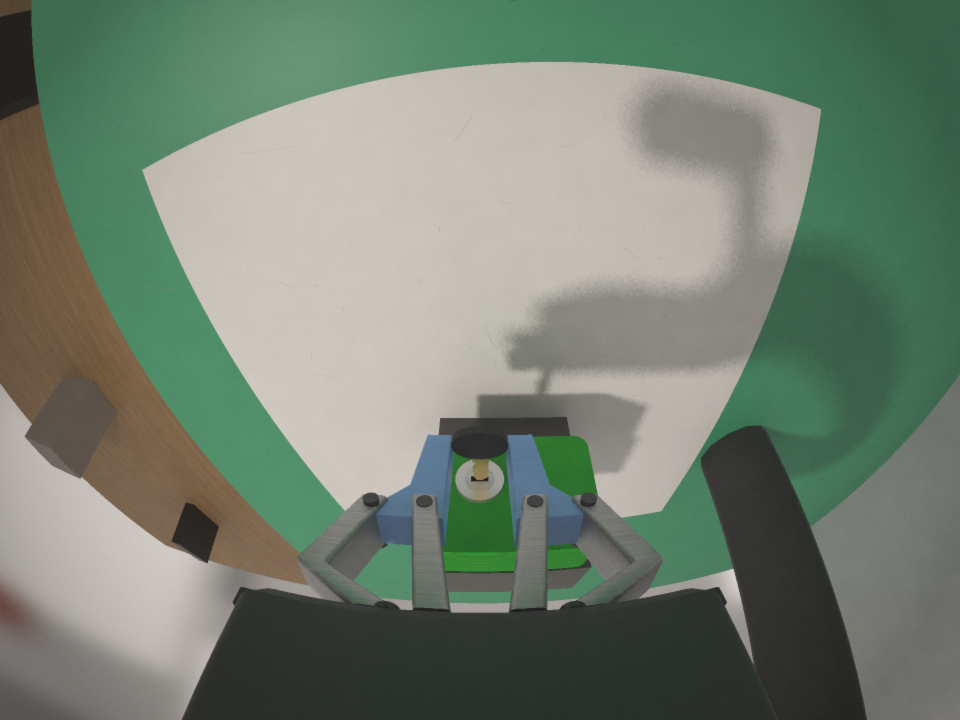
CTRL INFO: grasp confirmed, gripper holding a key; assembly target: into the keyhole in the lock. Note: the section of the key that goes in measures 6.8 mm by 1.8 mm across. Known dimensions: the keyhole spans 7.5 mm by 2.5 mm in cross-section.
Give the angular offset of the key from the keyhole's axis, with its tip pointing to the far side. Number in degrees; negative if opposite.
6.4
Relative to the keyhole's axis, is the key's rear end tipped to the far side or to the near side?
near side
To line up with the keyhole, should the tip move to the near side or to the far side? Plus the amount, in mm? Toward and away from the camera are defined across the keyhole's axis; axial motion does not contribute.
1 mm to the far side
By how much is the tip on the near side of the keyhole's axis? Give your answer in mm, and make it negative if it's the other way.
1
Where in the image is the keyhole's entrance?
(479, 478)
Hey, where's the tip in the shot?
(479, 477)
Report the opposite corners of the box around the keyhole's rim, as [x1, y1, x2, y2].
[470, 476, 488, 481]
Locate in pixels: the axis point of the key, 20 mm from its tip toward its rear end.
(479, 457)
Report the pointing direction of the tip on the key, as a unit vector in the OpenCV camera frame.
[0.00, 0.67, 0.75]
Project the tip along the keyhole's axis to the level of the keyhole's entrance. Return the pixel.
(479, 480)
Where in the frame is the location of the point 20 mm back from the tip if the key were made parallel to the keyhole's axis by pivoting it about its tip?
(479, 452)
